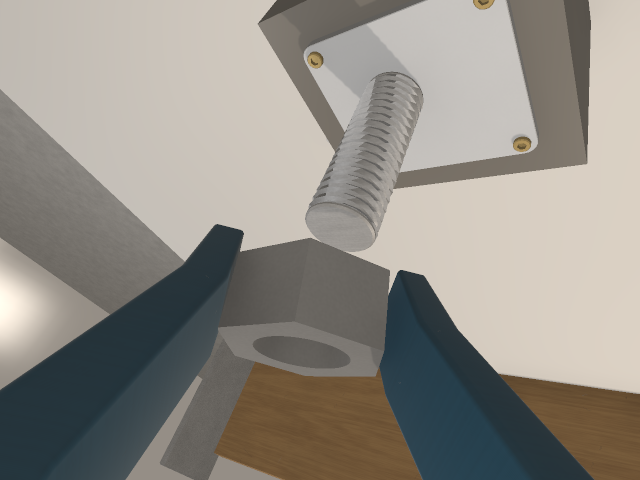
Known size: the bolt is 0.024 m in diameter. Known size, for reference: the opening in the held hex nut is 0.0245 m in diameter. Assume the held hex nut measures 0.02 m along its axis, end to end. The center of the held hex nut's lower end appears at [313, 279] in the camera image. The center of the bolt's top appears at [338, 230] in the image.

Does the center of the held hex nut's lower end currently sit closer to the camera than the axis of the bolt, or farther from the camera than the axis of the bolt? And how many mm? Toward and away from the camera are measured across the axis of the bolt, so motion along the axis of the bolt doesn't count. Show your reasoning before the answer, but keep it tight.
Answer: Leading end at [313, 279], bolt at [338, 230]
Gap along the axis ≈ 22.9 mm
Pushed straight on, it lands at [340, 216]
Its miss has a component of 13.2 px closer to the camera
Scale that way ≈ 1.89 px/mm
Offset = 13.2 / 1.89 = 7.0 mm
Answer: 7.0 mm closer
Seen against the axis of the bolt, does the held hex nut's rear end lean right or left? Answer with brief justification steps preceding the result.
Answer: Leading end at [313, 279]
20 mm back along its center line: [301, 352]
If it were straight, that would be at [285, 346]
The difference has a component of 16.8 px right
At about 4.05 px/mm, that's 16.8 / 4.05 = 4.1 mm
Its rear end leans asin(4.1 / 20) = 12° that way, so its leading end points left
Answer: Right
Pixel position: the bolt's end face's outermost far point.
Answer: [331, 247]
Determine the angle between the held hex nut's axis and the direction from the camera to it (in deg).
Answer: 65
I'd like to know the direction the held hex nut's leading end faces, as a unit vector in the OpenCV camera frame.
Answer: [0.16, -0.85, 0.50]
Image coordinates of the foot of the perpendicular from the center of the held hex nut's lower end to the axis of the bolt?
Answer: [313, 291]
